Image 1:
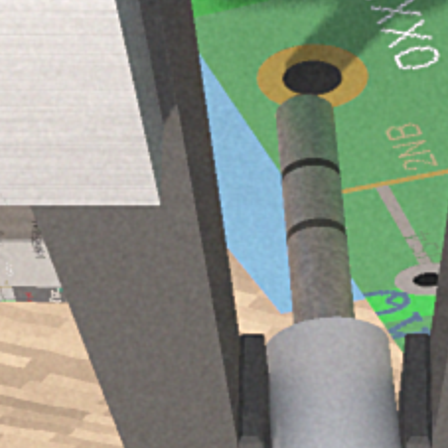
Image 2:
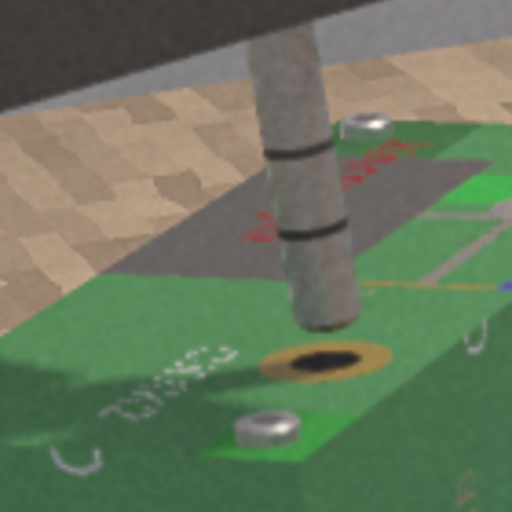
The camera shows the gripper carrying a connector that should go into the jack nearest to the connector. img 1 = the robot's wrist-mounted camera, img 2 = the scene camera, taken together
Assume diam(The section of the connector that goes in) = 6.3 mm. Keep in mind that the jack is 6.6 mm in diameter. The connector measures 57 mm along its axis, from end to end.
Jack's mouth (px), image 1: (312, 78)
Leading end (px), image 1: (304, 106)
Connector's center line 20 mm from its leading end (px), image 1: (319, 263)
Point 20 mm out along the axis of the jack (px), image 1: (317, 239)
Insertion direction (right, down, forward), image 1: [-0.03, -0.94, 0.34]
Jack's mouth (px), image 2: (325, 361)
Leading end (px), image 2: (329, 325)
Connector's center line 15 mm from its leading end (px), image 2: (302, 166)
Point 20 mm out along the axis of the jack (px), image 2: (306, 148)
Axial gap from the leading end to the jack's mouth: 4 mm
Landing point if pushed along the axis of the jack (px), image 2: (333, 363)
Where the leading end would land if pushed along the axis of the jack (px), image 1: (303, 78)

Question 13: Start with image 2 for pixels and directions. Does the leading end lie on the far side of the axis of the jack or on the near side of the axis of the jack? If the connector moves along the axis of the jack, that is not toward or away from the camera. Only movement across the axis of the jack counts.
Near side

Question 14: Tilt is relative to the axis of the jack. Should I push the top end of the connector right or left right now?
Right
